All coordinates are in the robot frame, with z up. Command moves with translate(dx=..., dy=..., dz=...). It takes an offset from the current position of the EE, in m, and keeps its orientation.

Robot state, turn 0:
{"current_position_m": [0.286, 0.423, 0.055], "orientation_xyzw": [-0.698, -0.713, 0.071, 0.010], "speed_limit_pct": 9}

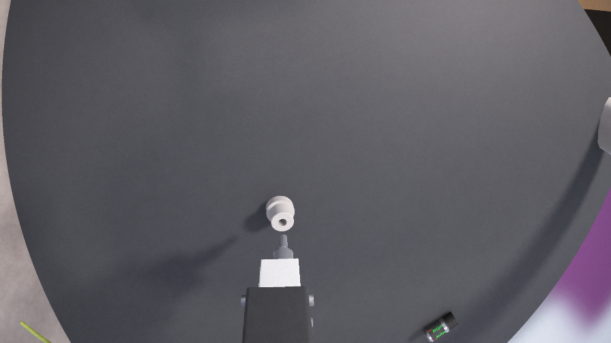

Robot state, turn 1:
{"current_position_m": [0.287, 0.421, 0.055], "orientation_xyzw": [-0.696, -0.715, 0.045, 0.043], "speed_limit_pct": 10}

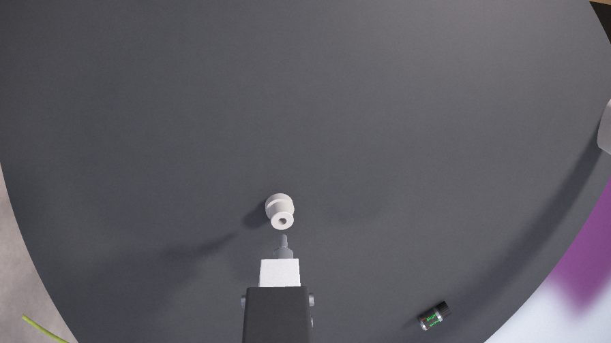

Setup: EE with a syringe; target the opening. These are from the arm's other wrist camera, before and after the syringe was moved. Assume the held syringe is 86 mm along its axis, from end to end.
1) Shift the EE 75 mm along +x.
translate(dx=0.075, dy=0.000, dz=0.000)

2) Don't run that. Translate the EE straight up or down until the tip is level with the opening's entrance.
translate(dx=0.000, dy=0.000, dz=-0.011)
